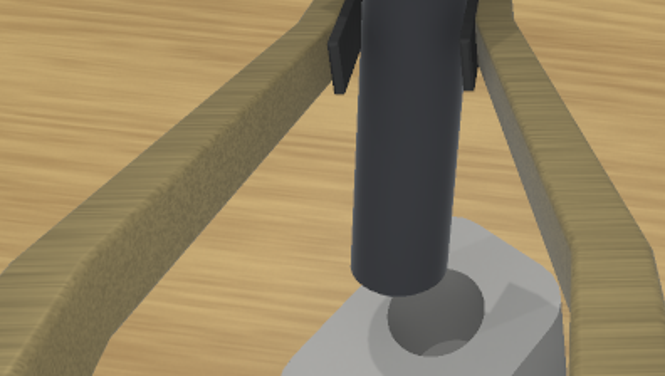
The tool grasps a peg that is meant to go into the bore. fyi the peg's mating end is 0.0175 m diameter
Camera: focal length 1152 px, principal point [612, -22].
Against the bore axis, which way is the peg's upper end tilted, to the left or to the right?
right
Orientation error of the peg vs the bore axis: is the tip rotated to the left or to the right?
left
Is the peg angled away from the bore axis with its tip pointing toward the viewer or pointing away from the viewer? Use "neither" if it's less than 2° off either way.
toward
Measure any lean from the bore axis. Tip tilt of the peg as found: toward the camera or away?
As found, the tip is tilted 17° toward the camera.
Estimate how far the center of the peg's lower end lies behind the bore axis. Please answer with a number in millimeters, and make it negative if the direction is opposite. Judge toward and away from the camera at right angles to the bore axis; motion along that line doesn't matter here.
4
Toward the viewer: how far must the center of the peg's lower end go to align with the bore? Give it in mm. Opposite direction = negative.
4
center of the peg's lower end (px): [398, 272]
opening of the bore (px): [436, 311]
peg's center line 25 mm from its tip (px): [406, 159]
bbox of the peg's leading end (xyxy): [361, 249, 435, 297]
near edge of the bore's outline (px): [447, 354]
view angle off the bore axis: 30°
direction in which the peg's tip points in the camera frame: [-0.13, 0.90, 0.42]
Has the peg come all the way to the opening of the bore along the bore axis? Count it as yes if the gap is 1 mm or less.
no
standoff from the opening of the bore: 11 mm
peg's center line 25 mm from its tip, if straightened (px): [378, 194]
